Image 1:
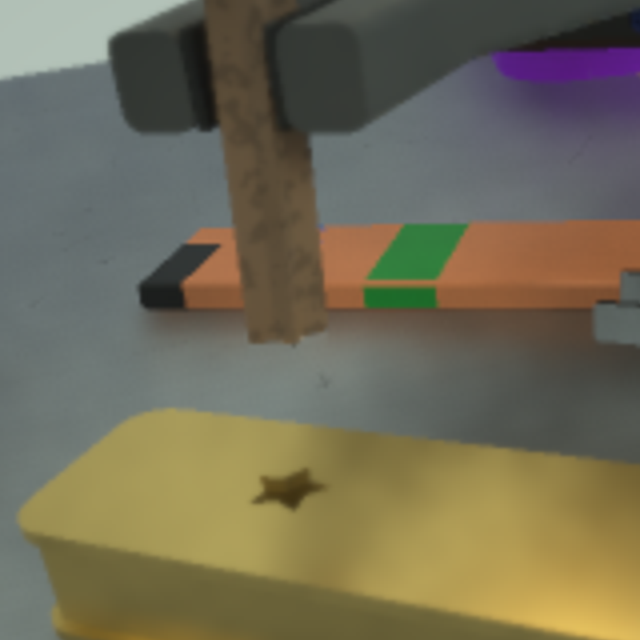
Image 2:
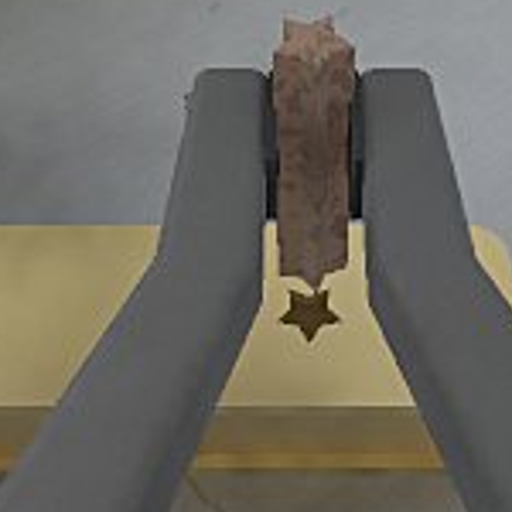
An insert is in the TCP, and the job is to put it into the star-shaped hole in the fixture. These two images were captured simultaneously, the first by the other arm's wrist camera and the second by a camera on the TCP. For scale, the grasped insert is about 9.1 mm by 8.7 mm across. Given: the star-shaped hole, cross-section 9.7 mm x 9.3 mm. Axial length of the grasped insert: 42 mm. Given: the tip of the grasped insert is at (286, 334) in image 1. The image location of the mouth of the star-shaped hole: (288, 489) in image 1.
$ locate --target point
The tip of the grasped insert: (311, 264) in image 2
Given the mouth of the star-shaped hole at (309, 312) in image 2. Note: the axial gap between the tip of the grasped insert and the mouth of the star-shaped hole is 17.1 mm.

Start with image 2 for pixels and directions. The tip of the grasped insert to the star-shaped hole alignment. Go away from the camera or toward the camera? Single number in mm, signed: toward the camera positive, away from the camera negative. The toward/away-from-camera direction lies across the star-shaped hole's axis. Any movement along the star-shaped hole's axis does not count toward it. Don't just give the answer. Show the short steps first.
Image 2: tip at (311, 264), star-shaped hole at (309, 312)
Image 1: tip at (286, 334), star-shaped hole at (288, 489)
Let g be the gap along the axis, d the offset away from image 2's camera, and s the offset to the right in image 2
s ≈ 0.2 mm
In image 2 it looks 6.0 mm out along the axis: 0.6 g + 0.8 d = 6.0
In image 1 it looks 17.0 mm out along the axis: 0.86 g - 0.42 d + 0.29 s = 17.0
Solving: g = 17.1 mm, d = -5.3 mm
Final answer: -5.3

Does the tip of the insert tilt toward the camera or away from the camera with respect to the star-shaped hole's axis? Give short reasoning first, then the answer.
Tip at (311, 264)
30 mm back along its center line: (312, 112)
If it were straight, that would be at (312, 96)
The difference has a component of 15.6 px toward the camera
At about 5.98 px/mm, that's 15.6 / 5.98 = 2.6 mm
Its top leans asin(2.6 / 30) = 5° that way, so its tip points away from the camera
Final answer: Away

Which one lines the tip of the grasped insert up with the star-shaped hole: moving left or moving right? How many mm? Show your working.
Tip at (311, 264), star-shaped hole at (309, 312)
Gap along the axis ≈ 17.1 mm
Pushed straight in, it lands at (310, 344)
Its miss has a component of 1.5 px right
Scale that way ≈ 7.01 px/mm
Offset = 1.5 / 7.01 = 0.2 mm
Final answer: Left, 0.2 mm
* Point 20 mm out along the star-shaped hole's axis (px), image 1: (259, 330)
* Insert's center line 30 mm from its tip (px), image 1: (252, 47)
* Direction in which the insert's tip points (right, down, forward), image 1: [0.08, 0.88, 0.47]
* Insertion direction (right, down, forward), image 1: [0.12, 0.84, 0.53]
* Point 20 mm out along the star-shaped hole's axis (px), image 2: (309, 218)
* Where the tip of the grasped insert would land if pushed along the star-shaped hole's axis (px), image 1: (308, 466)
